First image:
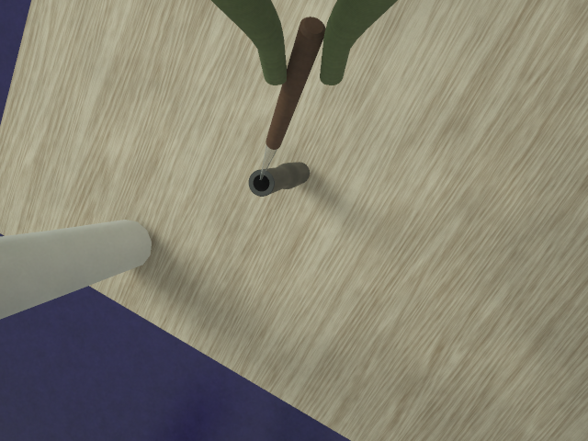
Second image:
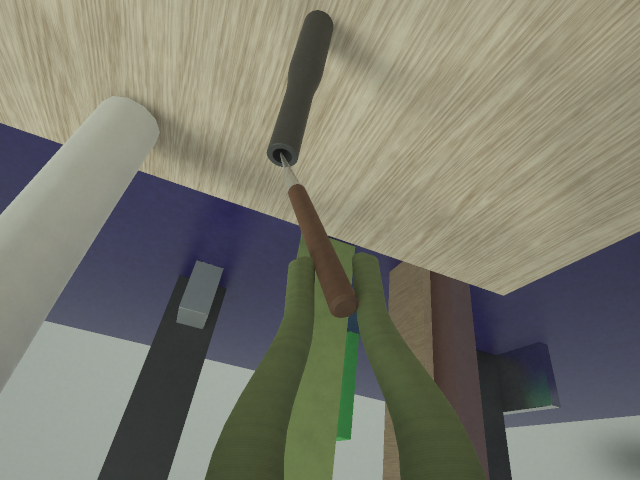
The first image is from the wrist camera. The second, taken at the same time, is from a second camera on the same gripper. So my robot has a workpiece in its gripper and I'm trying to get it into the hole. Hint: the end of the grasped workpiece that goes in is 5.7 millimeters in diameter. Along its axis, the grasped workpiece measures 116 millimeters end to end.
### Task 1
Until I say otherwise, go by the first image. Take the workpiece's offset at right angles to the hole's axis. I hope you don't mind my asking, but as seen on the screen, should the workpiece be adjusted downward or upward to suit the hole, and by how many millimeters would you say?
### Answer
Downward, 2 mm

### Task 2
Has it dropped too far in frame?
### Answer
No

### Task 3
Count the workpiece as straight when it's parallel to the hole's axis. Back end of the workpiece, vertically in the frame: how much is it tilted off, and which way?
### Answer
16°, up

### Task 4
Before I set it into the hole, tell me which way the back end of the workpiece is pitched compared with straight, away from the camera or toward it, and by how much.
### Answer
Toward the camera by 28°
